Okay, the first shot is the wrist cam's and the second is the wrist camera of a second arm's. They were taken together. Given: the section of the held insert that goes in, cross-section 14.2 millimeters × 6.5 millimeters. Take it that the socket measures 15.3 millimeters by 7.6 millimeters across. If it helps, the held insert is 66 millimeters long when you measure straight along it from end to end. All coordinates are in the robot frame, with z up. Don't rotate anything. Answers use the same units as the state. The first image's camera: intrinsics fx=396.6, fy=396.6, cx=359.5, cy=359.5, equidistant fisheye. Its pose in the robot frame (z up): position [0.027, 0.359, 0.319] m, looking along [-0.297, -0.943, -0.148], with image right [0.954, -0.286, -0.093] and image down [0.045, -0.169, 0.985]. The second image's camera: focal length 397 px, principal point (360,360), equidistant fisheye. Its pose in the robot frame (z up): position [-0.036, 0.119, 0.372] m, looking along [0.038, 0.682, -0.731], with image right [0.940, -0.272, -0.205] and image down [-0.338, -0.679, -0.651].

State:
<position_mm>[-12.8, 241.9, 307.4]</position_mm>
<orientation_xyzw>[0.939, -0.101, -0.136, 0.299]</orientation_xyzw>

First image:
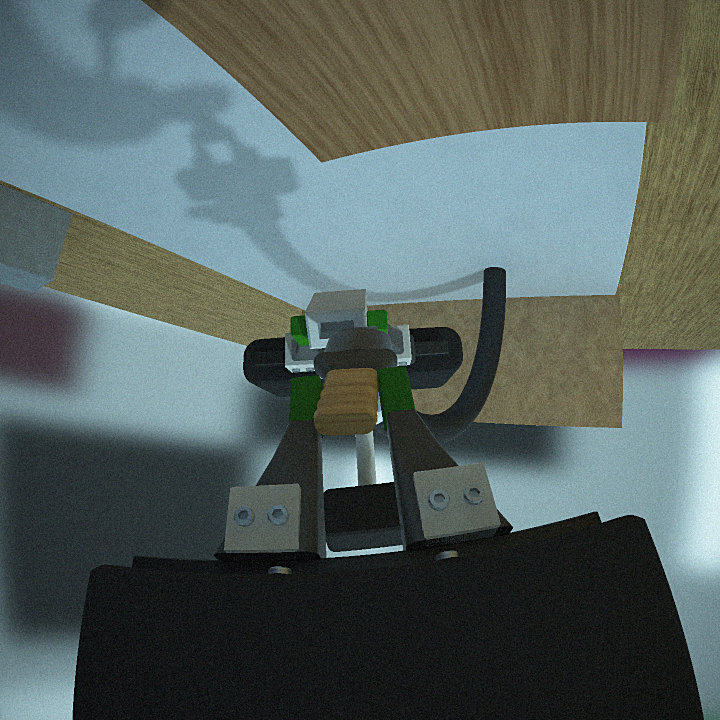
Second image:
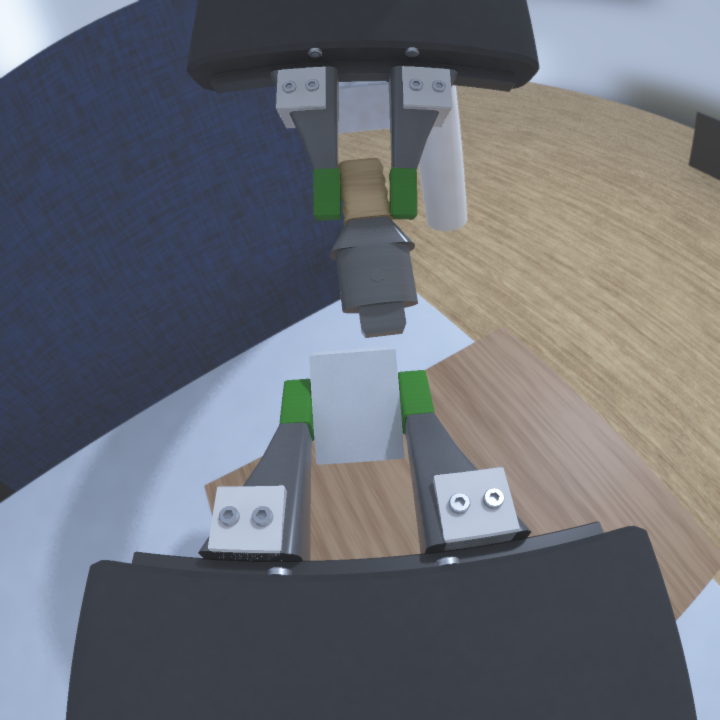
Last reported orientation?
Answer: [0.939, -0.101, -0.136, 0.299]
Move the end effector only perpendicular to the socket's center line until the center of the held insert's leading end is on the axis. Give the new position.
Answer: [-22.8, 244.5, 308.6]
